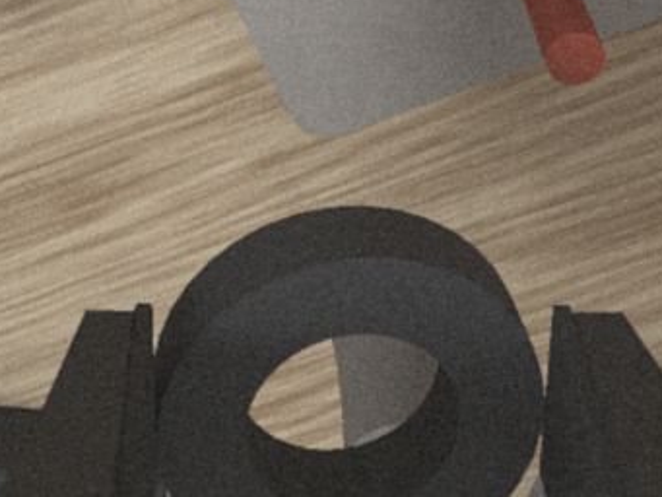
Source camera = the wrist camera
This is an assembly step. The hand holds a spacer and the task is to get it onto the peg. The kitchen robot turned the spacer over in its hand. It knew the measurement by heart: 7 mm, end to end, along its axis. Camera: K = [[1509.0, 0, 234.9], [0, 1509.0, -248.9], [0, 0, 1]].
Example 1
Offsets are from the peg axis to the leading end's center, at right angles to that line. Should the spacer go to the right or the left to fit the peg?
It should go to the right.
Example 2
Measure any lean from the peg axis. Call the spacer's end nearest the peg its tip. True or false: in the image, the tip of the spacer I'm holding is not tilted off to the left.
False
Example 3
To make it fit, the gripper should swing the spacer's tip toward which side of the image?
Right
